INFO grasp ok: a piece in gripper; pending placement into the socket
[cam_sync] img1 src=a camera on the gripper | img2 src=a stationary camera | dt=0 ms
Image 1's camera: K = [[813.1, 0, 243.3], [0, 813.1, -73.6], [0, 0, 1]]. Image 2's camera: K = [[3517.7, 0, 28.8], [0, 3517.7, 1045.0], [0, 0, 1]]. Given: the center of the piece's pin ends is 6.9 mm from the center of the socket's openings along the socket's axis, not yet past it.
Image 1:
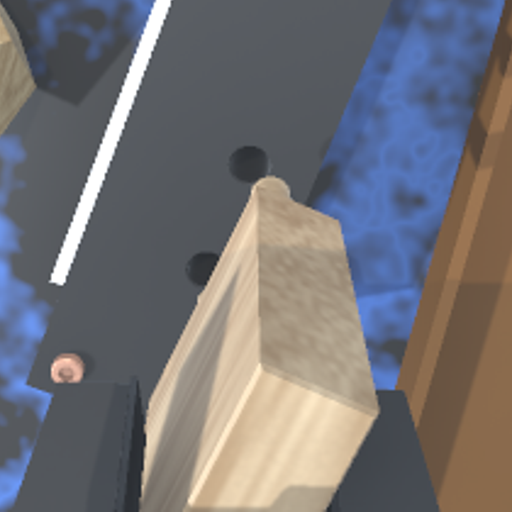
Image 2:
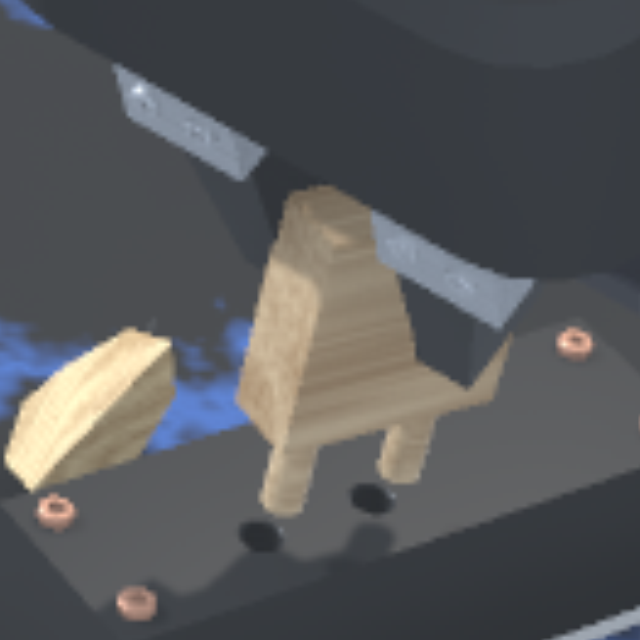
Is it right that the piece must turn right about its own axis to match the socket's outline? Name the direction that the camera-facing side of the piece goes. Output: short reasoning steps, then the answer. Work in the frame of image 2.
Across its tip, its midline runs from (263, 509) to (414, 469)
Matched to the socket, that would run from (267, 513) to (411, 465)
So it's rolled about 4° left
So: yes

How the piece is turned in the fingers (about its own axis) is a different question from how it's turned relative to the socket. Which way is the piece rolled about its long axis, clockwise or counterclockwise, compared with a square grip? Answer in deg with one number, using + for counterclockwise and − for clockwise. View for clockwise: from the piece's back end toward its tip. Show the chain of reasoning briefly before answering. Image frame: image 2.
Across its tip, its midline runs from (263, 509) to (414, 469)
Square in the fingers, that would run from (289, 531) to (389, 448)
So it's rolled about 23° clockwise
So: -23

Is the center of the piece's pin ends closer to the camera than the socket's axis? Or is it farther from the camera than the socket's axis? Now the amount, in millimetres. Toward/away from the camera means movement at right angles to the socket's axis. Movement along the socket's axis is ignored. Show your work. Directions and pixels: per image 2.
Image 2: tip at (340, 489), socket at (317, 517)
Image 1: tip at (243, 247), socket at (228, 218)
Let g be the gap along the axis, d the offset away from image 2's camera, and s the offset to the right in image 2
s ≈ 1.9 mm
In image 2 it looks 4.3 mm out along the axis: 0.77 g + 0.63 d = 4.3
In image 1 it looks 3.9 mm out along the axis: 0.48 g - 0.79 d - 0.38 s = 3.9
Solving: g = 6.9 mm, d = -1.6 mm
So: 1.6 mm closer

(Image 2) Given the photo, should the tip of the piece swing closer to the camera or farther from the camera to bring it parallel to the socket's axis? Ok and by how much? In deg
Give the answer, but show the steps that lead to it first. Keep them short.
If it were straight, the piece would be seen about 51° from end-on
It's seen about 51° from end-on
Its back end leans 51 - 51 = 0°
So: 0 degrees

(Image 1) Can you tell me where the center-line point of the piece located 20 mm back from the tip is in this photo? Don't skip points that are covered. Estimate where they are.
(242, 337)

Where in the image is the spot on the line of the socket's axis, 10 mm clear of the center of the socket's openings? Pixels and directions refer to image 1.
(226, 254)

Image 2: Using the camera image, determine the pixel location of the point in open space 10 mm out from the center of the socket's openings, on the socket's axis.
(333, 460)

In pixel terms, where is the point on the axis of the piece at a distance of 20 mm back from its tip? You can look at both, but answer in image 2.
(372, 370)

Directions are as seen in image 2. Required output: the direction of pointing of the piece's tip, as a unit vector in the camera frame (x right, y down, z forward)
[-0.14, 0.65, 0.75]

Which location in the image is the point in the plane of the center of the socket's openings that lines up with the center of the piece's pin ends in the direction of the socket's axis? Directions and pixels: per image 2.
(329, 528)

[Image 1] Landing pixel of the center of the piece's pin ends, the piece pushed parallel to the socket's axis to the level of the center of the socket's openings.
(243, 223)

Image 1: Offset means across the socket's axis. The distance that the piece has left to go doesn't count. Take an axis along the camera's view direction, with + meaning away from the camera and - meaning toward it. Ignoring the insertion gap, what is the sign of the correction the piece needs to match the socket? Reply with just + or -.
-

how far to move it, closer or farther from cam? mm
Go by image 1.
closer, 0.7 mm
